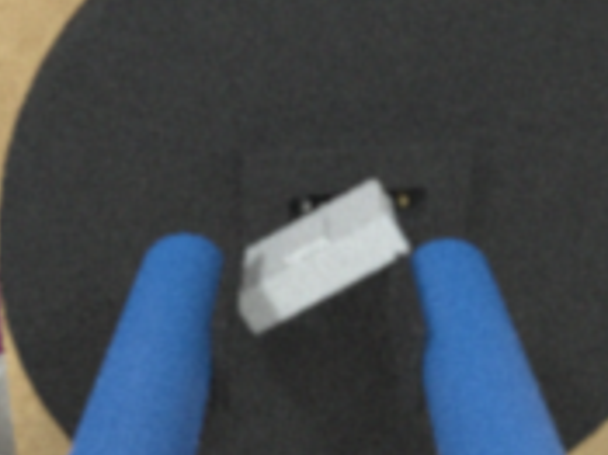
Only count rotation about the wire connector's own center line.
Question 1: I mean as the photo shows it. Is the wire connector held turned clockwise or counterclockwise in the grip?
Counterclockwise
